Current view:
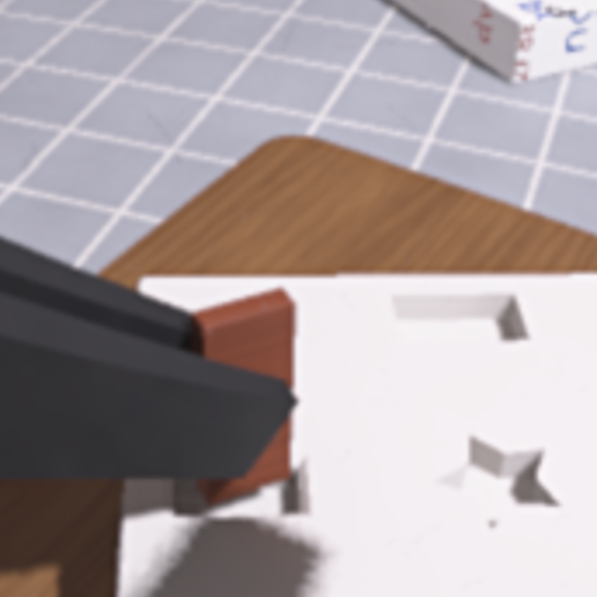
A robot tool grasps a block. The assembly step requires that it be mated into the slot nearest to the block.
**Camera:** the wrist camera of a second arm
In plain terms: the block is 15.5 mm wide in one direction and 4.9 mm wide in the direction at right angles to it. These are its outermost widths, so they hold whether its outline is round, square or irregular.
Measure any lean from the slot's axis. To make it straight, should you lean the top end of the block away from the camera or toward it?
toward

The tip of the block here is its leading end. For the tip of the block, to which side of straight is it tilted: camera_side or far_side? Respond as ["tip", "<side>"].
["tip", "camera_side"]

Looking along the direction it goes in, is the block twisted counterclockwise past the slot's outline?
Yes.

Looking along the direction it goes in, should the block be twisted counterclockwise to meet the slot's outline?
No.

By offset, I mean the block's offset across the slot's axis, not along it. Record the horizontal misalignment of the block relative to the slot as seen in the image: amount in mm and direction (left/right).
1.3 mm right

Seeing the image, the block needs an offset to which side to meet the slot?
The left

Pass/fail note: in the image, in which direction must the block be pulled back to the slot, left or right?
Left
